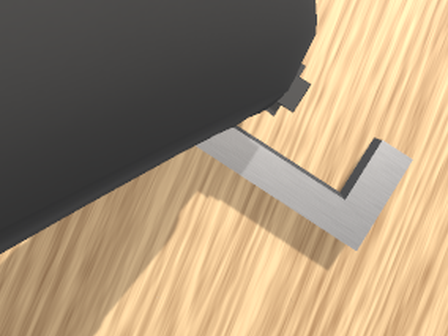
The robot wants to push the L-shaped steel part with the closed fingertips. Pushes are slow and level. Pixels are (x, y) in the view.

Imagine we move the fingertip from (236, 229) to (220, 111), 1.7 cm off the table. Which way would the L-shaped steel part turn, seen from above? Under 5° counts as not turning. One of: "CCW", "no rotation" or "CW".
CW
